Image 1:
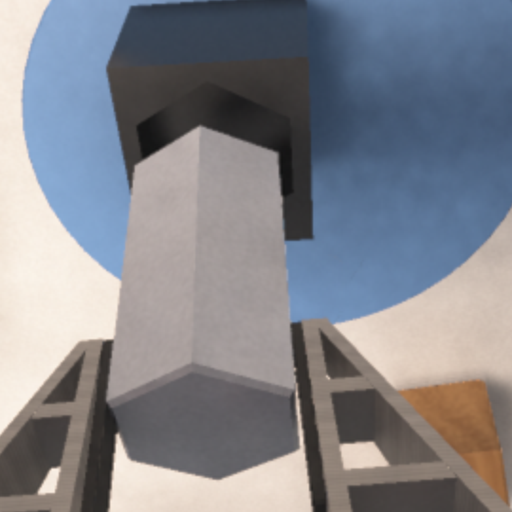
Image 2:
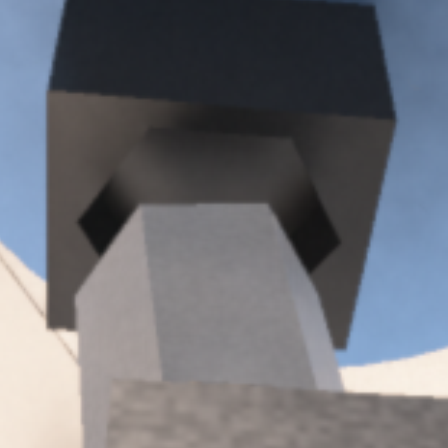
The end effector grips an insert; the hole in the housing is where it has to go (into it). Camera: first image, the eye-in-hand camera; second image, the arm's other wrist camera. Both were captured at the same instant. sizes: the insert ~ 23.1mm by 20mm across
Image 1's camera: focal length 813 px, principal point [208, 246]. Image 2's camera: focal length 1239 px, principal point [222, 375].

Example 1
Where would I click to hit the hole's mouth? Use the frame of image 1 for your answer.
[216, 159]
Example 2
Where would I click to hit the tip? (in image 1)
[210, 187]
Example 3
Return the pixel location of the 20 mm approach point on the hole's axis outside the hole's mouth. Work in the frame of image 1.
[205, 240]
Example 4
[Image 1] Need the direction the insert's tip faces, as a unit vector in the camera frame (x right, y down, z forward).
[0.01, -0.71, 0.71]
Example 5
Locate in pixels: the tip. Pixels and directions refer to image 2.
[197, 290]
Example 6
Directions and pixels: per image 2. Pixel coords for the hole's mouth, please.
[209, 232]
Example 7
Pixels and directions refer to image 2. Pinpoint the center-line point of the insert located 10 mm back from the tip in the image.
[208, 357]
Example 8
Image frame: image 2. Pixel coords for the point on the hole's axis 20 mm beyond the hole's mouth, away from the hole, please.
[208, 368]
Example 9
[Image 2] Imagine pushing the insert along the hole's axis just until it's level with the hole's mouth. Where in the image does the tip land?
[198, 231]
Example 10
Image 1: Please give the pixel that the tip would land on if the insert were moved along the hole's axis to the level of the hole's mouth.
[215, 153]
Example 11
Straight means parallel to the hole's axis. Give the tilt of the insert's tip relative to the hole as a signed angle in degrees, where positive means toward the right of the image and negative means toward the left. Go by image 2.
-7°
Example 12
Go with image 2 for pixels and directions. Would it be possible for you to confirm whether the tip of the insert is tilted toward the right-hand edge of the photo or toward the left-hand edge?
It is tilted toward the left-hand edge.
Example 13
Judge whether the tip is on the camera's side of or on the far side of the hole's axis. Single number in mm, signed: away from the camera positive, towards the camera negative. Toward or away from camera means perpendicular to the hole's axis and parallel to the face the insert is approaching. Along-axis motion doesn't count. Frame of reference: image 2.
-0.1
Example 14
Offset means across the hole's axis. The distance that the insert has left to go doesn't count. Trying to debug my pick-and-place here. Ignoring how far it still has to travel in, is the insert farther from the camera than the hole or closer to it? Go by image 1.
Closer
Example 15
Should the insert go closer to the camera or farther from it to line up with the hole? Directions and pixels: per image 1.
Farther
